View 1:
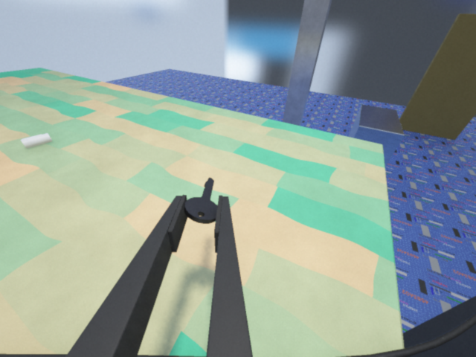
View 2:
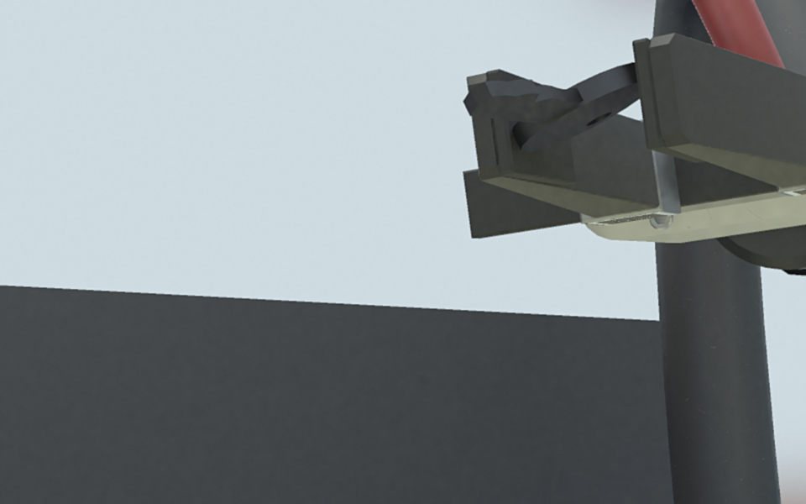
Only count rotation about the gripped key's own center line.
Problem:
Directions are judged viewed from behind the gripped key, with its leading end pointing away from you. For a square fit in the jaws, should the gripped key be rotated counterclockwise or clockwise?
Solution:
Counterclockwise

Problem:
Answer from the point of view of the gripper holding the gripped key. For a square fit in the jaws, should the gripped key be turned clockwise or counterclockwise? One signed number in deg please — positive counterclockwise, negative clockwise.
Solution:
19

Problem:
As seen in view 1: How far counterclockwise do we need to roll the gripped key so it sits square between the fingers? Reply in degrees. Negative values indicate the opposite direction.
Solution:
19
